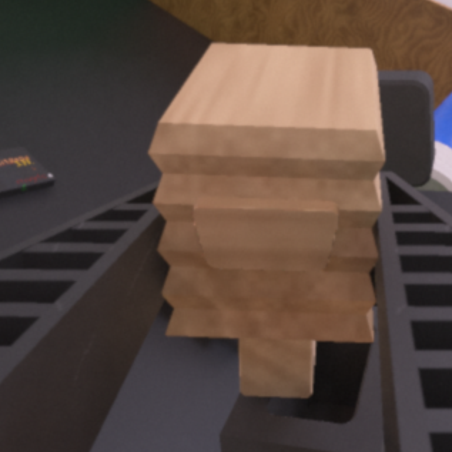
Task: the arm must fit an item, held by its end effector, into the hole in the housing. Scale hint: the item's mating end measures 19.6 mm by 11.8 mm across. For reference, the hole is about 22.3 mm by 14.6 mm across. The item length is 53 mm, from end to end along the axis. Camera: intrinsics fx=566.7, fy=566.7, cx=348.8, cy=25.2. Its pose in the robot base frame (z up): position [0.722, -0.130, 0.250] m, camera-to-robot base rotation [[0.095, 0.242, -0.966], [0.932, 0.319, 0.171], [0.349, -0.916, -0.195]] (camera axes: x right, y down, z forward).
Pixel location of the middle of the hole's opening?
(324, 363)
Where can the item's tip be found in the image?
(282, 348)
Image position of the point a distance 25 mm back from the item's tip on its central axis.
(282, 234)
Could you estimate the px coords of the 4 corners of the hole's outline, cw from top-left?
(303, 317), (374, 324), (351, 422), (263, 410)
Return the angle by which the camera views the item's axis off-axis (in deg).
42 deg
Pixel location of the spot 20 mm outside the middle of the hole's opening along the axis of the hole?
(316, 261)
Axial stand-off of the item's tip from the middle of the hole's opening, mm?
2 mm
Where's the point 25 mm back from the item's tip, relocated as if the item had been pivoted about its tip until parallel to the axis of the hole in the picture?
(271, 220)
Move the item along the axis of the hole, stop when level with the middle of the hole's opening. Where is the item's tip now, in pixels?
(283, 358)
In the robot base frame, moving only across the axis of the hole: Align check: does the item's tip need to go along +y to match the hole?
Yes
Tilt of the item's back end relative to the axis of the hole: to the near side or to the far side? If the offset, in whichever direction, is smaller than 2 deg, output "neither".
Near side
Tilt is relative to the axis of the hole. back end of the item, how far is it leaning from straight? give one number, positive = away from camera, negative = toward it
-10°
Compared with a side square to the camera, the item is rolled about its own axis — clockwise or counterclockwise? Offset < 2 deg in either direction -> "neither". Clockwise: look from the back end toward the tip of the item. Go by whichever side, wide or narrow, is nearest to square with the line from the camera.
Clockwise
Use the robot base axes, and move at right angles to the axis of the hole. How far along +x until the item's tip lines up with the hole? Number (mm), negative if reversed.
2
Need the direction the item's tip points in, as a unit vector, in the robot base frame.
[-0.09, 0.33, -0.94]
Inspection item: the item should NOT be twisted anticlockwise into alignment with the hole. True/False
True
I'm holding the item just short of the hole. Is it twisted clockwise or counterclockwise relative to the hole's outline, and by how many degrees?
Counterclockwise, 11 degrees.
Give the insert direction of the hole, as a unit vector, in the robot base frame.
[0.08, 0.40, -0.92]
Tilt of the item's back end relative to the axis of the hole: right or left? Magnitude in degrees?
Right, 4 deg
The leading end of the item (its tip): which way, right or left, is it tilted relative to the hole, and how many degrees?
Left, 4°
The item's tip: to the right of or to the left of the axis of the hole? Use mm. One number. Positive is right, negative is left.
-7
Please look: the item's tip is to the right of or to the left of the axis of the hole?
Left
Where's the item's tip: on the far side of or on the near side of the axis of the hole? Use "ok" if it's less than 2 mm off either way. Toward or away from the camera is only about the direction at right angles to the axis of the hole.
Far side
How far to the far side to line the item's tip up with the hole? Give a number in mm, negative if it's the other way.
-3
